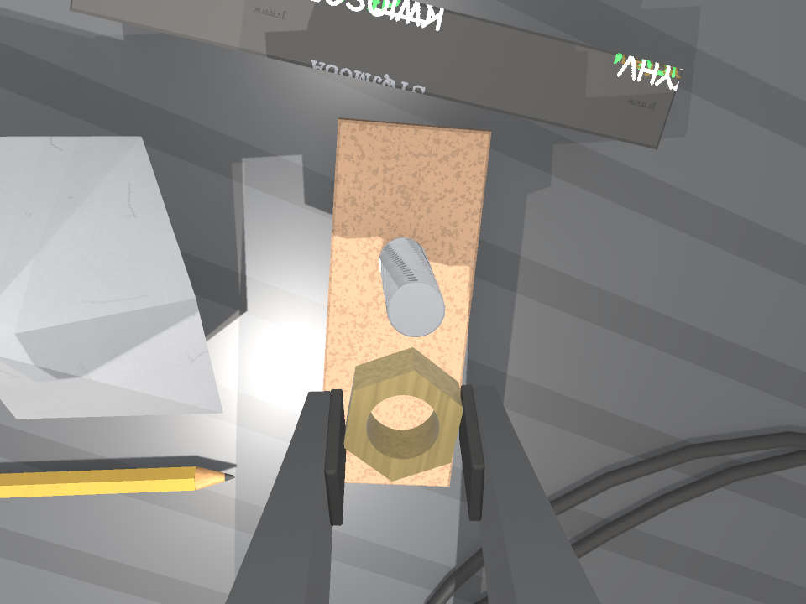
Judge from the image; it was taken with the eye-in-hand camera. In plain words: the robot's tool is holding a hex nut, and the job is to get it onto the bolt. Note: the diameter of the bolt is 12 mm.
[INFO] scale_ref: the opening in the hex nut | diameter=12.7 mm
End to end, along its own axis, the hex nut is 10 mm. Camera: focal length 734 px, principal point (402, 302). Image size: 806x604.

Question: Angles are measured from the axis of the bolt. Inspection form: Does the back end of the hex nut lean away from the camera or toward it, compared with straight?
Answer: The back end leans 2° away from the camera.
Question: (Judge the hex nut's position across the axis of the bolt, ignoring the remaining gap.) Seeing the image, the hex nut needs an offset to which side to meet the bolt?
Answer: The right
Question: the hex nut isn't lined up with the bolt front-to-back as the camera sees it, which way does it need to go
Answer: forward, toward the camera
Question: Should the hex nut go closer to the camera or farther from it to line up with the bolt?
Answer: Closer
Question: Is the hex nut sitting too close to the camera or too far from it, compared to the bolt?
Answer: Too far
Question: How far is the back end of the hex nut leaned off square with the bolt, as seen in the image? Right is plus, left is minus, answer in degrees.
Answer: -3°
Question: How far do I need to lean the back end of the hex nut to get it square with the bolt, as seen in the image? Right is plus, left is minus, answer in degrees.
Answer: 3°
